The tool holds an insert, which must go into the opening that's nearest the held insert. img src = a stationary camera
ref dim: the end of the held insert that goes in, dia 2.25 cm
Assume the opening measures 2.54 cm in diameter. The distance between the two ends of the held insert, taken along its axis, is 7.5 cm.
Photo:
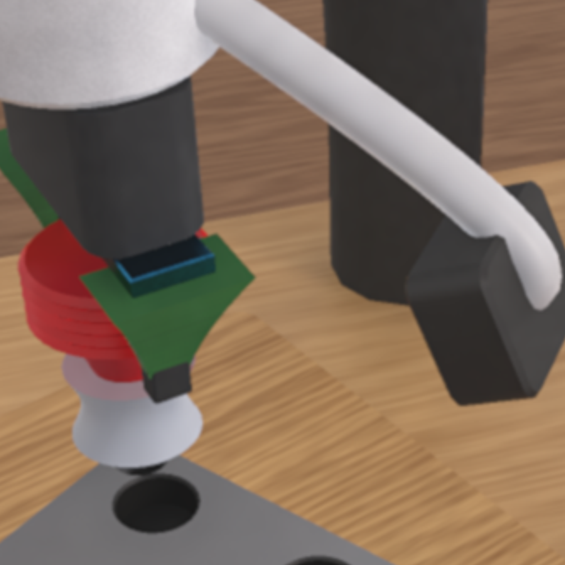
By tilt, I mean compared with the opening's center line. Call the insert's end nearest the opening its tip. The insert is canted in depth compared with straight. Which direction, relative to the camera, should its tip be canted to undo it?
Away from the camera
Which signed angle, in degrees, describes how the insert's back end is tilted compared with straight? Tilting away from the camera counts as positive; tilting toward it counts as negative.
+3°
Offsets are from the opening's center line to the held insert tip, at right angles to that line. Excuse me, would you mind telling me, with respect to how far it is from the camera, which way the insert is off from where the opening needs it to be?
Too far from the camera
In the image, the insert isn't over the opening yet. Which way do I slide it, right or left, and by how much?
Right, 3.2 mm
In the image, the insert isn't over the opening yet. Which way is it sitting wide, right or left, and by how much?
Left, 3.2 mm
